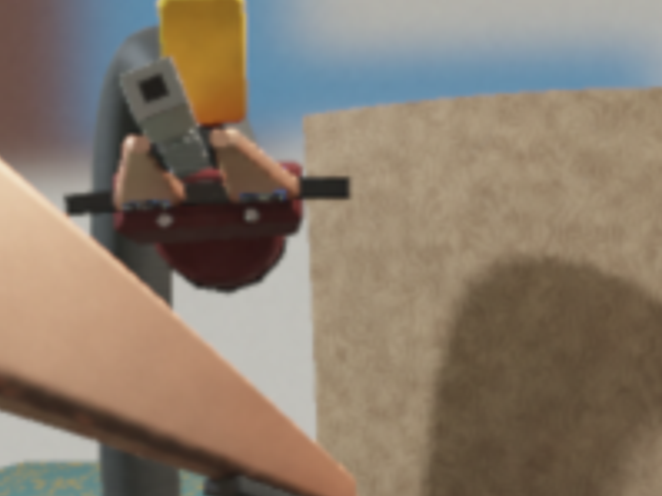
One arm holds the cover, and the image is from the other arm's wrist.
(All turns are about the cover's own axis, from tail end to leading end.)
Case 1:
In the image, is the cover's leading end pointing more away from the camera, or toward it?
Toward
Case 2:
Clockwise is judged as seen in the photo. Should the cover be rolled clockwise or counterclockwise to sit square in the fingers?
Clockwise
